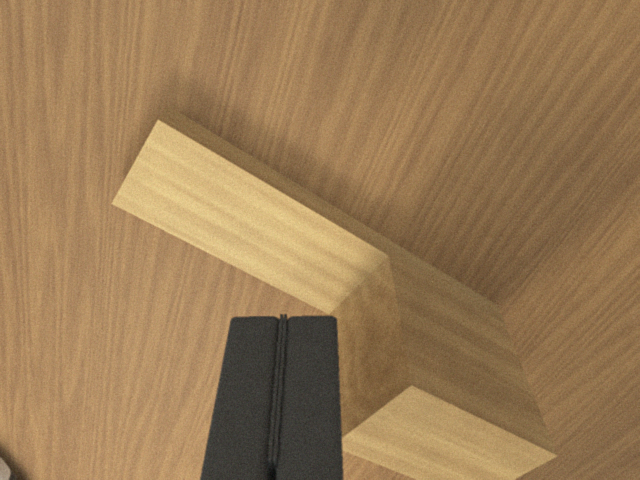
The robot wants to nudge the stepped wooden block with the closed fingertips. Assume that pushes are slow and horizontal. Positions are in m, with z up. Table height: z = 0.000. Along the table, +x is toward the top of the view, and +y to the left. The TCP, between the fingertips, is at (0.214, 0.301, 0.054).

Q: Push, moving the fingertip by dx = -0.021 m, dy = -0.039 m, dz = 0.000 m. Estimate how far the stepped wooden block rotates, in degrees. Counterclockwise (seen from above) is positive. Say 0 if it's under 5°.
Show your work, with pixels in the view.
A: The push goes from (285, 333) to (425, 383).
In the view, it goes mostly right.
The center of mass is at (395, 337). Projected to the push's height, it's at (406, 408).
The push's line passes above the center of mass.
Pushing right, above the center of mass, turns it clockwise.
Answer: -16

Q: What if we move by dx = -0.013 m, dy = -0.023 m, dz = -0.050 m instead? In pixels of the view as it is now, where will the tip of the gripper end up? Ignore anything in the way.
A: (360, 251)

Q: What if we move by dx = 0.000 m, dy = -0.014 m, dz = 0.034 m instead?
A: (344, 457)

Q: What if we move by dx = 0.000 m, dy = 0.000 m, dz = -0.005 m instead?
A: (286, 320)

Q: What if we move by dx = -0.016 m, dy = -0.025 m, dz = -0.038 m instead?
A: (367, 281)

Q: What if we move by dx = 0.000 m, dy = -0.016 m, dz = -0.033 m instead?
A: (342, 253)

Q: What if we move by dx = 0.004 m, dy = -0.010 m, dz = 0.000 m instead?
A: (322, 323)

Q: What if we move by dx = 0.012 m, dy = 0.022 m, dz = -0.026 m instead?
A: (209, 236)

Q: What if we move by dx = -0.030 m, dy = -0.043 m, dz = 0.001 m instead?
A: (438, 405)
